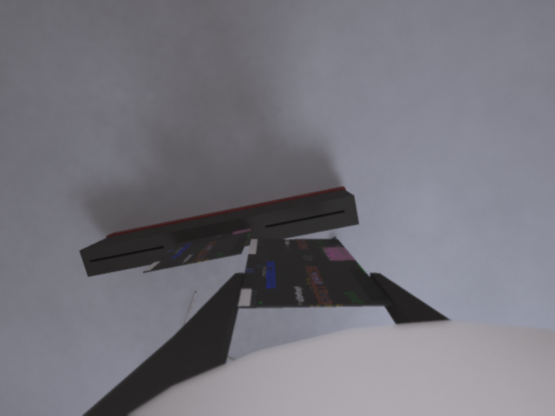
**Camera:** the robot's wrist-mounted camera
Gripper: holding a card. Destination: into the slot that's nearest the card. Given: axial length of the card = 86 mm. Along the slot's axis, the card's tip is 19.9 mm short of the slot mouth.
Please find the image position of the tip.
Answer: (294, 239)
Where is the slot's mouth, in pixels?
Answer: (304, 219)
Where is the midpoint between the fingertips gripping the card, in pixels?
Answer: (307, 277)
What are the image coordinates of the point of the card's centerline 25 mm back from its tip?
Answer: (298, 252)
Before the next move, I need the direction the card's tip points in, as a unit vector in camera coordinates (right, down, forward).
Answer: [-0.03, -0.17, 0.99]
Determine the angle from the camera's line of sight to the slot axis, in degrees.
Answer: 13
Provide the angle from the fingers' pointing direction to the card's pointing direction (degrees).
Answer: 2
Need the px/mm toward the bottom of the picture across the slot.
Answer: 1.4
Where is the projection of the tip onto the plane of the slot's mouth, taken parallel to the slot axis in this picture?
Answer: (293, 231)
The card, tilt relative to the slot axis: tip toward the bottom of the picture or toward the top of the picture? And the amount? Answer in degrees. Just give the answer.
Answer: 0 degrees
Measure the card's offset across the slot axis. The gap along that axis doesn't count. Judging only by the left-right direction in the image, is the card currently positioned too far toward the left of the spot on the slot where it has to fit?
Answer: Yes
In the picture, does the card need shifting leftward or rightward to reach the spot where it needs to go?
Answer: It needs shifting rightward.
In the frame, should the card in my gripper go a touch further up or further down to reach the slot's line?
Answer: up
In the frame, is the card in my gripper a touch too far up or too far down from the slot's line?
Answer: down
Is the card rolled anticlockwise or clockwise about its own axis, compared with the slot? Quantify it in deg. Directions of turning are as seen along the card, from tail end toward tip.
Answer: 12 degrees clockwise
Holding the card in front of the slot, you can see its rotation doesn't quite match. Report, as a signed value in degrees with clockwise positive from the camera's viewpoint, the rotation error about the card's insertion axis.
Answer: +12 degrees
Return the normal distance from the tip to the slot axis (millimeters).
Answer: 11.6
